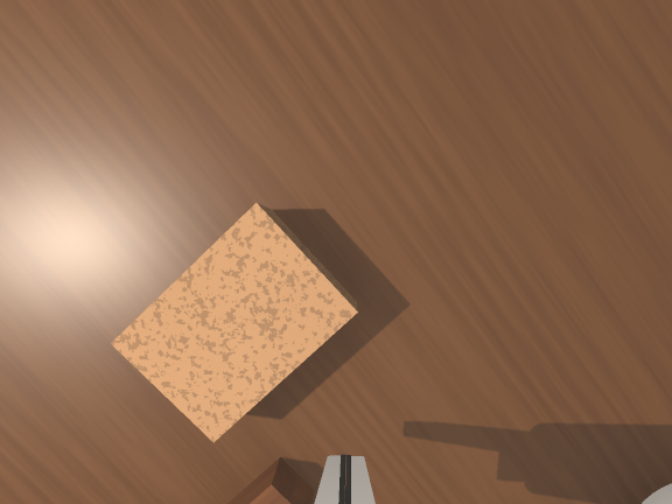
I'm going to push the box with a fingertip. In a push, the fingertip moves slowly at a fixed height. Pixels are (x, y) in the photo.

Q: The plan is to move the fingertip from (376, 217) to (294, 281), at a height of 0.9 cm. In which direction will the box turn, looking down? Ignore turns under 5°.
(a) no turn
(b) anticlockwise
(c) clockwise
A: a
